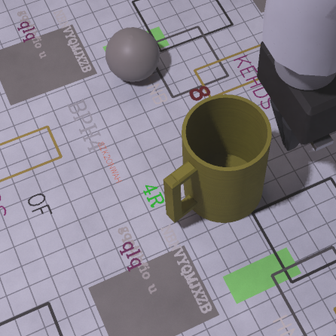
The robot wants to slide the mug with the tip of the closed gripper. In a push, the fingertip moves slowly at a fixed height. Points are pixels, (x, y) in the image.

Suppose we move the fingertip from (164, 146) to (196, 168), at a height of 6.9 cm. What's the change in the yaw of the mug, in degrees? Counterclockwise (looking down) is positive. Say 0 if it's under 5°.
29

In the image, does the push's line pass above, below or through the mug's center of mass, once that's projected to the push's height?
Below it

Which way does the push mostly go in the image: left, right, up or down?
right
